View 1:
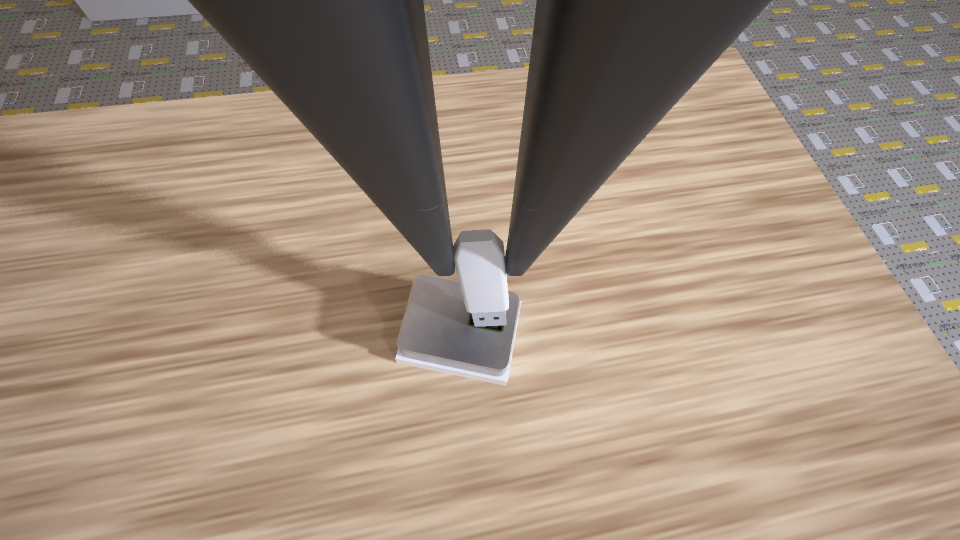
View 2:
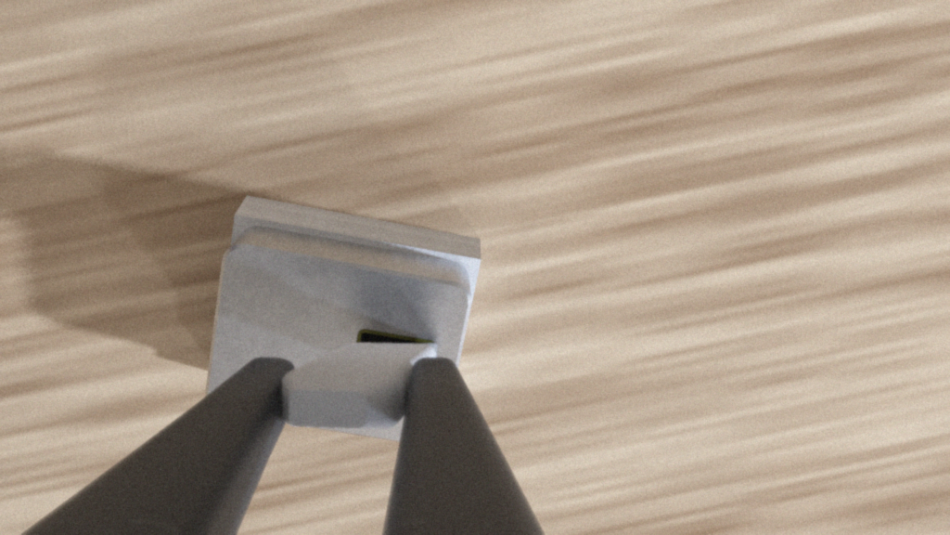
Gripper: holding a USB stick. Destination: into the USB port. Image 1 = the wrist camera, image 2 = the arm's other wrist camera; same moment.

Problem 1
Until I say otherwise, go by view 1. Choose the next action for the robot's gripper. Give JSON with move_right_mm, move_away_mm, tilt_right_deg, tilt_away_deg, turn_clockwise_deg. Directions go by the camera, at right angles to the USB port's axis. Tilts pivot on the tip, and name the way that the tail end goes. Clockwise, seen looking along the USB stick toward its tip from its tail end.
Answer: {"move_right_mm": -1.4, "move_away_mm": 0.0, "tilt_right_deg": 11, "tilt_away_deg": -13, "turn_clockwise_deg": 11}
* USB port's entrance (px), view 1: (486, 321)
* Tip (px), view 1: (490, 321)
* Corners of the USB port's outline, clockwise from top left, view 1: (471, 312), (503, 318), (501, 331), (469, 324)
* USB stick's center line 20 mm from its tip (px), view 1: (485, 291)
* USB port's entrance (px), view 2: (395, 351)
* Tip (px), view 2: (402, 355)
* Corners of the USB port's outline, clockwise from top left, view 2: (361, 331), (433, 344), (427, 370), (357, 358)
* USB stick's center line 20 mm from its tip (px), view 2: (378, 372)
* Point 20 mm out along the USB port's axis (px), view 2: (388, 399)
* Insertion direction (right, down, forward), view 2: [-0.04, -0.28, 0.96]
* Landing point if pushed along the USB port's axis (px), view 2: (403, 352)
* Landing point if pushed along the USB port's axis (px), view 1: (490, 322)
